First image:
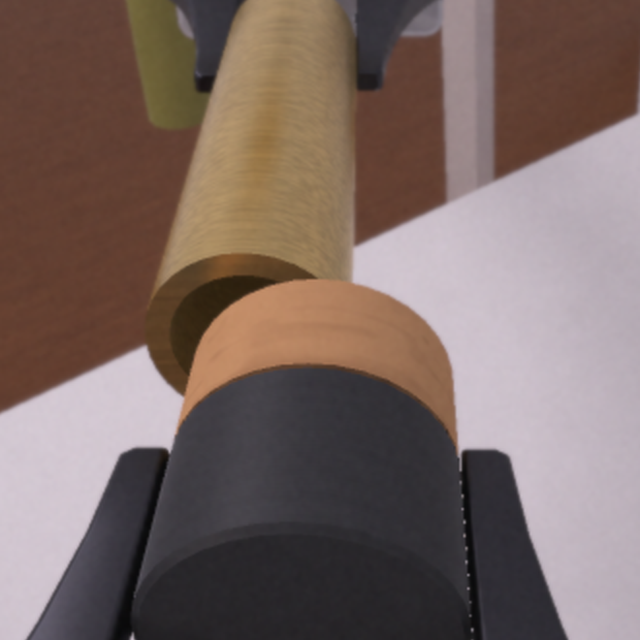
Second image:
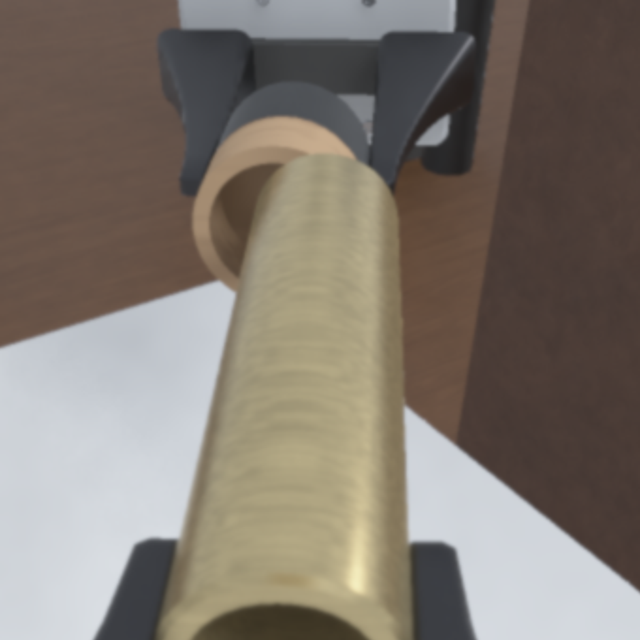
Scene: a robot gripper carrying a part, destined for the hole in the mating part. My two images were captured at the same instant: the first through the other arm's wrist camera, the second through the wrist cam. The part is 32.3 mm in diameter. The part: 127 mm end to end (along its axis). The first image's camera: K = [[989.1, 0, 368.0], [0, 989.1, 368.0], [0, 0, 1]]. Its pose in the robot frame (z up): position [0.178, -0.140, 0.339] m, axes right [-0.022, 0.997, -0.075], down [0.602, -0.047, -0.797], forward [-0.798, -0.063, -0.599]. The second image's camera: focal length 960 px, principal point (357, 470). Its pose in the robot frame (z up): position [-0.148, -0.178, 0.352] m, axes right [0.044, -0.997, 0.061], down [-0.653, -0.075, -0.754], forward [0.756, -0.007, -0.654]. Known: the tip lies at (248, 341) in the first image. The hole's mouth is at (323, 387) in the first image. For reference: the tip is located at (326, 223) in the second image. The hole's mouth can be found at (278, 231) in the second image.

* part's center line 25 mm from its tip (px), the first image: (261, 256)
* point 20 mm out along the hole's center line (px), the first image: (329, 311)
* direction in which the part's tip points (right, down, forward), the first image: [0.01, 0.62, -0.78]
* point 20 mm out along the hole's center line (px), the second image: (268, 270)
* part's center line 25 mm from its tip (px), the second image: (321, 276)
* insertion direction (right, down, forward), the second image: [0.04, -0.63, 0.78]
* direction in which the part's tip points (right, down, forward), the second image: [0.02, -0.64, 0.77]
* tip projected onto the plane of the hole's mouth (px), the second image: (328, 213)
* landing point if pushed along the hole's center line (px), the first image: (244, 363)
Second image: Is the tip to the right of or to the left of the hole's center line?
right
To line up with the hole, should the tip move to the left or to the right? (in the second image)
left
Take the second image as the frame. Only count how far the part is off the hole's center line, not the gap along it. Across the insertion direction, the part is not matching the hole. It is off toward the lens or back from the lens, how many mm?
Toward the lens, 7.1 mm.
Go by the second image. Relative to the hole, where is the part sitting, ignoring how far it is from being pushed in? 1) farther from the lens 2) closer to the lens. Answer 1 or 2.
2
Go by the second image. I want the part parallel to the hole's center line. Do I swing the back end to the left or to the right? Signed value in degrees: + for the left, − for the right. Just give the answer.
2
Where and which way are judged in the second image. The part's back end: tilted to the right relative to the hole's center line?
yes
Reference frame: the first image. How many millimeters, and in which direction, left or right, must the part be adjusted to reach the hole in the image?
12.3 mm, right
